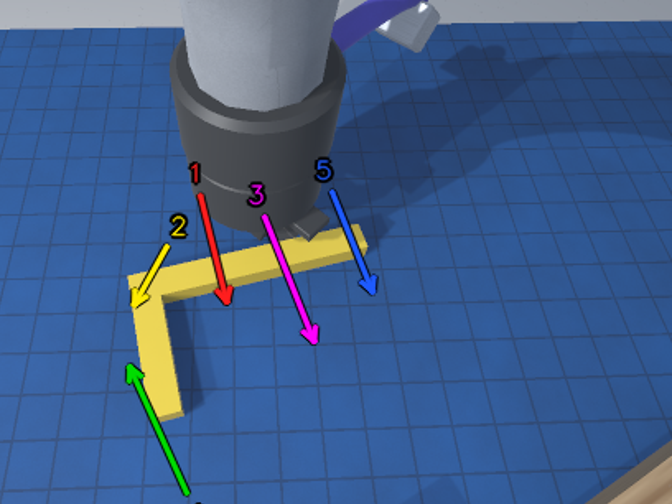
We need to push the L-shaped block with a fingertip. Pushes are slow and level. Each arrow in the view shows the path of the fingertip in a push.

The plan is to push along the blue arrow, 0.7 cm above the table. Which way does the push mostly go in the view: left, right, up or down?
down

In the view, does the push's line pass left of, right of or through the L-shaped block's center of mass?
Right of it

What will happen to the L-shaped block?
It slides, and turns clockwise by about 25° (seen from above).
